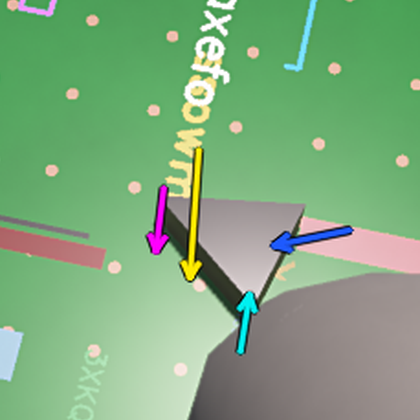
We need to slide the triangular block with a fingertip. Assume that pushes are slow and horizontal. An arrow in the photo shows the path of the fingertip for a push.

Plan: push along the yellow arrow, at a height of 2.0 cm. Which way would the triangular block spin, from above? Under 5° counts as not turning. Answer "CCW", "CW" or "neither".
CCW
